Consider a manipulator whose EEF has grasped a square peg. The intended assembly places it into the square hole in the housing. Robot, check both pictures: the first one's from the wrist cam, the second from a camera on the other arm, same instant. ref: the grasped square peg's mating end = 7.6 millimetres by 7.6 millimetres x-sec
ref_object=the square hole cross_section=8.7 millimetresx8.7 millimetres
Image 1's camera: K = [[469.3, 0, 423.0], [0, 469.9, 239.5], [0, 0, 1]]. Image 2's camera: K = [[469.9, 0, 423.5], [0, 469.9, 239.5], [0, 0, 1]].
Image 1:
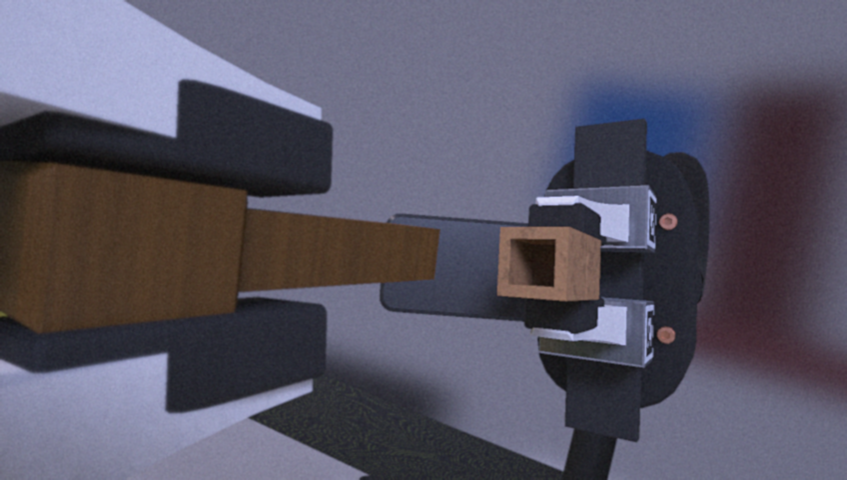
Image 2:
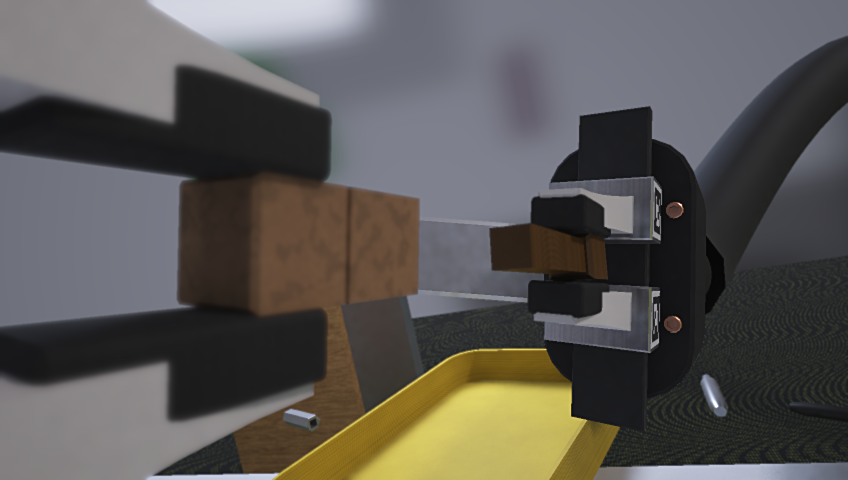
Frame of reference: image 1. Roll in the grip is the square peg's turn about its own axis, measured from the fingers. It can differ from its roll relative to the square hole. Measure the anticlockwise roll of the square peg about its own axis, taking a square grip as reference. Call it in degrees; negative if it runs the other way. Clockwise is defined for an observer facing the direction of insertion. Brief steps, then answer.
Across its tip, its midline runs from x=413, y=275 to x=419, y=226
Square in the fingers, that would run from x=415, y=275 to x=417, y=226
So it's rolled about 6° clockwise
=> -6
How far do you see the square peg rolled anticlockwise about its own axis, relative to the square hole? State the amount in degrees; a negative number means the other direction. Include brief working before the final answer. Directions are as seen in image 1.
Across its tip, its midline runs from x=413, y=275 to x=419, y=226
Matched to the square hole, that would run from x=415, y=275 to x=417, y=226
So it's rolled about 6° clockwise
=> -6
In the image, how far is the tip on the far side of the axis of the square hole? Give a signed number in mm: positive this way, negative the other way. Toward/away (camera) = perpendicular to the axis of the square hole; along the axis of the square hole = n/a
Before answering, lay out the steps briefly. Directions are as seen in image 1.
Image 1: tip at x=416, y=251, square hole at x=531, y=262
Image 2: tip at x=510, y=247, square hole at x=381, y=245
Let g be the gap along the axis, d the offset away from image 1's camera, and s the offset downward in image 1
s ≈ 1.0 mm
In image 1 it looks 17.4 mm out along the axis: 0.34 g + 0.94 d - 0.02 s = 17.4
In image 2 it looks 22.4 mm out along the axis: 0.62 g + 0.78 d + 0.08 s = 22.4
Solving: g = 23.3 mm, d = 10.1 mm
=> 10.1
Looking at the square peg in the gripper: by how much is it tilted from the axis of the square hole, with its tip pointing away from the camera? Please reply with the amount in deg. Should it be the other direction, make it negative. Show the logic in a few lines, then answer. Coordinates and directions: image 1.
If it were straight, the square peg would be seen about 34° from end-on
It's seen about 34° from end-on
Its tail end leans 34 - 34 = 0°
=> 0
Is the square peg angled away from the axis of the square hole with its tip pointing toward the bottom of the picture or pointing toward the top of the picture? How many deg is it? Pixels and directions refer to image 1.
Up, 4°
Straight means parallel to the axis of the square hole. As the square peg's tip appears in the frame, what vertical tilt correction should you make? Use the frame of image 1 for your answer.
Tip tilted down
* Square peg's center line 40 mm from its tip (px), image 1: x=147, y=243
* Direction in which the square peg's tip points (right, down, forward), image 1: [0.55, 0.03, 0.84]
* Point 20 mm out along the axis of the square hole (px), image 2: x=450, y=246
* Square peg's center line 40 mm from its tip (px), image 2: x=575, y=258
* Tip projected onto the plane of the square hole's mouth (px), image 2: x=441, y=245
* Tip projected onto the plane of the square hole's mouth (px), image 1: x=481, y=259
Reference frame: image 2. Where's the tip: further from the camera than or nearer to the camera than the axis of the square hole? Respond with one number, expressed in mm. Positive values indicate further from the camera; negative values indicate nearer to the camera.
-10.2
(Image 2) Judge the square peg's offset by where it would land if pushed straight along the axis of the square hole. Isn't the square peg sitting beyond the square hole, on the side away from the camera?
No
